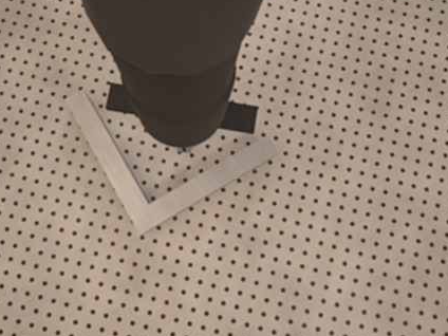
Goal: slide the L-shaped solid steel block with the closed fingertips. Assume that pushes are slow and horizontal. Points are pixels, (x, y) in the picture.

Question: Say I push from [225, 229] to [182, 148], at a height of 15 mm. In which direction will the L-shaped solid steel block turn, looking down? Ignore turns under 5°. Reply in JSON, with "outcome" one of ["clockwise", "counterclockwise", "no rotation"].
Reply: {"outcome": "counterclockwise"}

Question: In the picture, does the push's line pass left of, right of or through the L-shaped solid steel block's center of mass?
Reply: Right of it

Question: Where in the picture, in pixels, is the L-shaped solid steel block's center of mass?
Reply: [159, 170]

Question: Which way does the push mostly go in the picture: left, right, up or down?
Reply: up
